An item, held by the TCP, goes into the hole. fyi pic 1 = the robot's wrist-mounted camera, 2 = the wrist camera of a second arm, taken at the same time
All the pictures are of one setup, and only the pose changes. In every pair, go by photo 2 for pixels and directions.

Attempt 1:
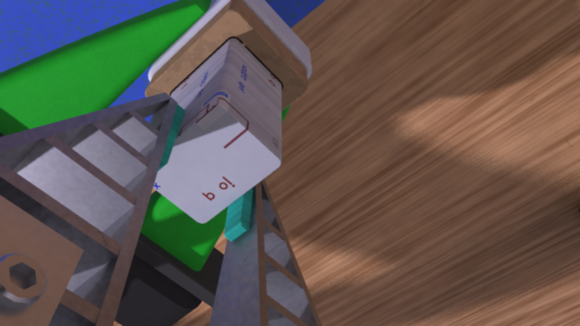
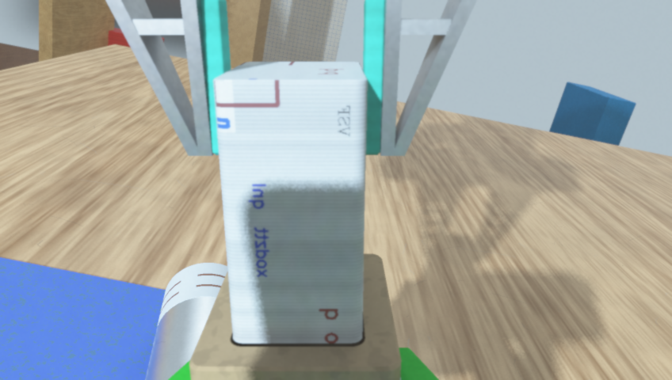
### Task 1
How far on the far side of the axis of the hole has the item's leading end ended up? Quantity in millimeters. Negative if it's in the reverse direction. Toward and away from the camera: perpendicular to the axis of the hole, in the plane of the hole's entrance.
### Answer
0.0
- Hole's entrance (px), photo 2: [302, 299]

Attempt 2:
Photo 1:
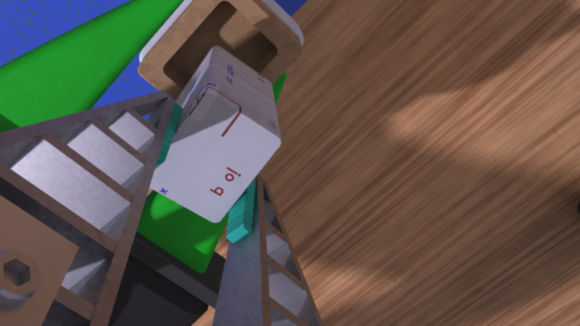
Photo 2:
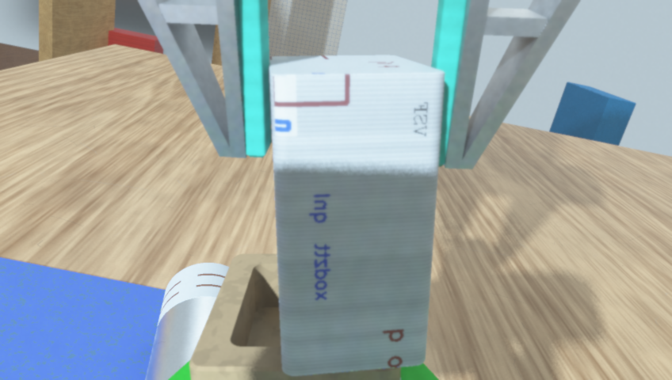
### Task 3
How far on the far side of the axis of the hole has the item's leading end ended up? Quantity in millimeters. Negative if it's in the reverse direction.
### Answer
-8.0
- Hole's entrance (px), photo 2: [302, 299]

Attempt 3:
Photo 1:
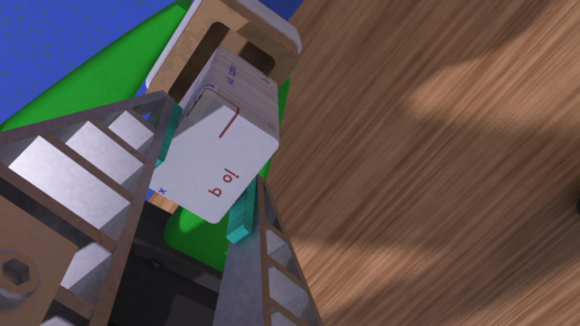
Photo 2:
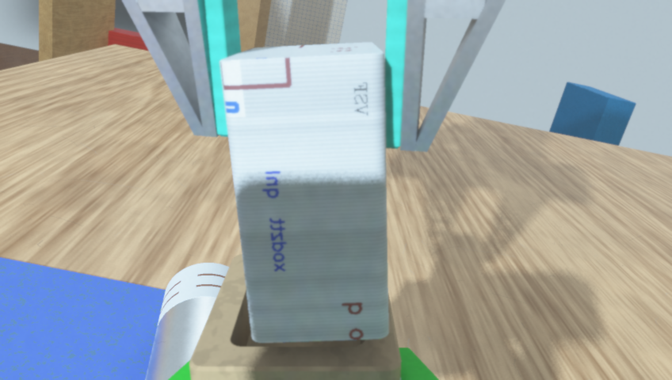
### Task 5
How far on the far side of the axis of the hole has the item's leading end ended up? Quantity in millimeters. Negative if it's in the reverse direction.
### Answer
-3.7
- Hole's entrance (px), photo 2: [302, 299]

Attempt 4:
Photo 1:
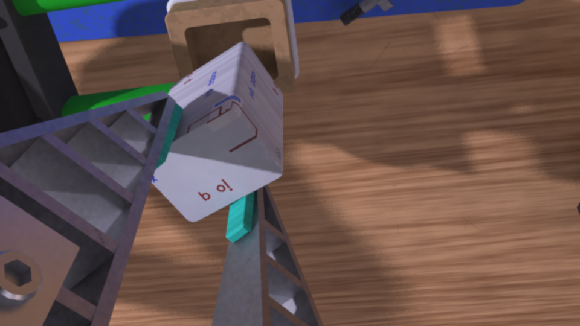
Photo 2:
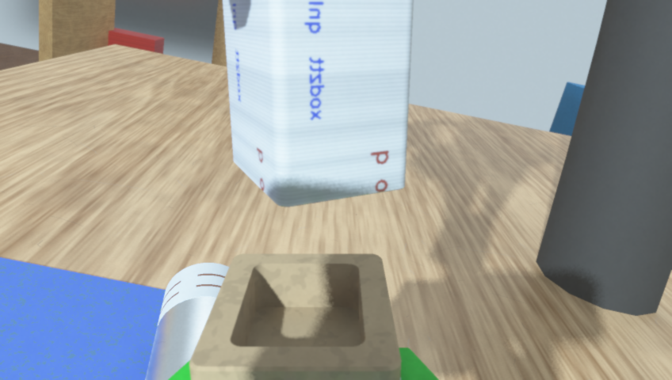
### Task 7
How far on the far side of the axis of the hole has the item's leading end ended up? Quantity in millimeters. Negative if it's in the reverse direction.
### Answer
-0.2
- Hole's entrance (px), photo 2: [302, 299]

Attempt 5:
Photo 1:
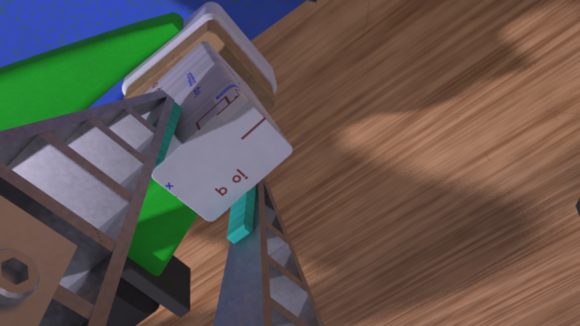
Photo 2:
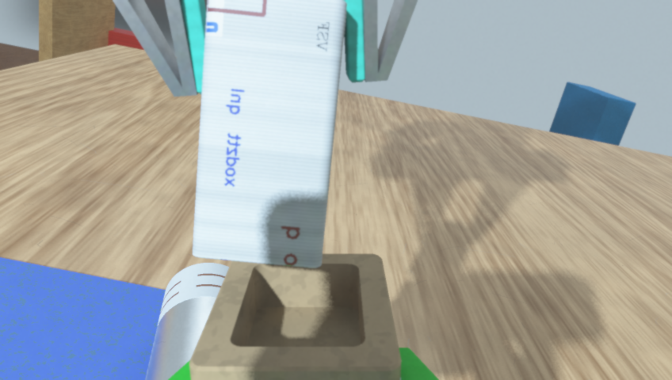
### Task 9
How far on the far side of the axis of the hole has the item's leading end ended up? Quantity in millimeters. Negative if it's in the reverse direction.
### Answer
+4.1
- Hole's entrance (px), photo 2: [302, 299]
